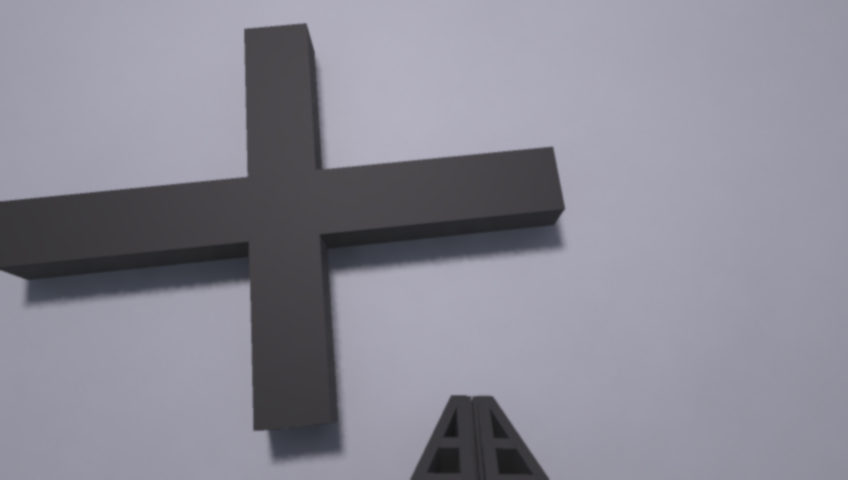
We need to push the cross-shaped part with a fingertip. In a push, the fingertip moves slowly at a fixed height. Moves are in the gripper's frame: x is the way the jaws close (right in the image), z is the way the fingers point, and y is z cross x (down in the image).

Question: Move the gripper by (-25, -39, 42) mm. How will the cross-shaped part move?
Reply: It slides, and turns counterclockwise by about 20° (seen from above).

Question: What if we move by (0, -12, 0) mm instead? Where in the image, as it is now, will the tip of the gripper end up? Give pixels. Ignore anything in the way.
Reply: (473, 374)

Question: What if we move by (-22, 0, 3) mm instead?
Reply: (364, 404)

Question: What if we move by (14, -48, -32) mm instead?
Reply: (629, 334)
